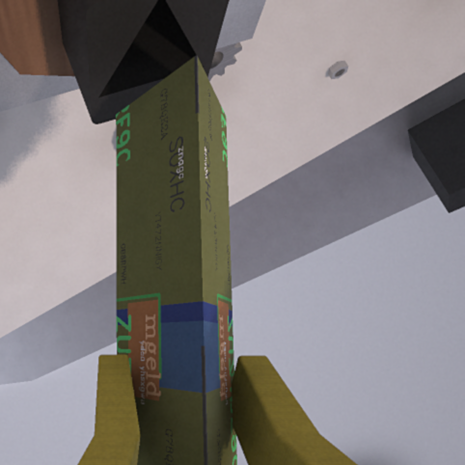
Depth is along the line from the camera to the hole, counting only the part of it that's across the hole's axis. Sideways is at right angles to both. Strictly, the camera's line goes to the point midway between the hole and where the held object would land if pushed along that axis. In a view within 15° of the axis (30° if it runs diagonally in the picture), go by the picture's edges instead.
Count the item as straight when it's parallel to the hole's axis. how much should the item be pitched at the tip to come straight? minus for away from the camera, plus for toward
-4°
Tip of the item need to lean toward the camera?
No
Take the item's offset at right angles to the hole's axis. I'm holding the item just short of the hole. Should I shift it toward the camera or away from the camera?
I should shift it toward the camera.
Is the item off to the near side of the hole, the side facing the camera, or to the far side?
far
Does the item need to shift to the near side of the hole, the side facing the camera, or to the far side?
near
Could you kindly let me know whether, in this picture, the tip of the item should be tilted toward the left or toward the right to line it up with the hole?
The tip should be tilted toward the left.
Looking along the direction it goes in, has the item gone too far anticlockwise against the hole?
No
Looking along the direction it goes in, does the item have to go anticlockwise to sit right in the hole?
Yes
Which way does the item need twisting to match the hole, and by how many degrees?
Counterclockwise, 3°
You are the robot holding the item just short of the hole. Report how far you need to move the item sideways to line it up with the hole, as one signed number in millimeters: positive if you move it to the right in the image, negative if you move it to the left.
-1.3 mm
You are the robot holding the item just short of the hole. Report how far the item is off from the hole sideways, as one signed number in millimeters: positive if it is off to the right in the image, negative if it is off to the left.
+1.3 mm
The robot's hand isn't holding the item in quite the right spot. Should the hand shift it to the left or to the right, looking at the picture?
It should shift it to the left.
